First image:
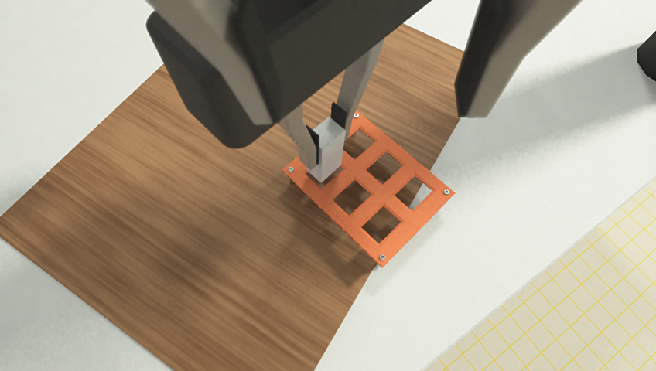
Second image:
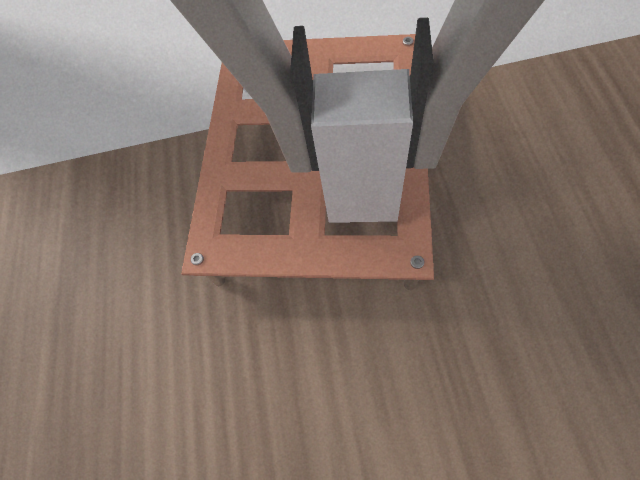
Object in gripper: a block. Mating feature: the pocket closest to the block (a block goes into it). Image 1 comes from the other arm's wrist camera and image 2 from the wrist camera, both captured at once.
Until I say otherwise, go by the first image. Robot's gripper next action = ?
It's lined up and straight, so push it straight in.
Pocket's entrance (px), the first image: (324, 171)
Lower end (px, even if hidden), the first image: (324, 167)
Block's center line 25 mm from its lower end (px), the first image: (324, 152)
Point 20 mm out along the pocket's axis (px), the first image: (325, 159)
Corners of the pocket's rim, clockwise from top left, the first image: (305, 173), (327, 154), (343, 168), (321, 188)
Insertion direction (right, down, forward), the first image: [-0.03, 0.42, 0.91]
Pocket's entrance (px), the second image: (361, 210)
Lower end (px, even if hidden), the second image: (362, 202)
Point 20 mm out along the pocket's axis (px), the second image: (360, 182)
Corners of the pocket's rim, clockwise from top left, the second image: (326, 188), (396, 187), (398, 234), (324, 234)
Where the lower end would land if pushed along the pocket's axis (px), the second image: (362, 210)
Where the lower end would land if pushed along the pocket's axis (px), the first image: (324, 171)
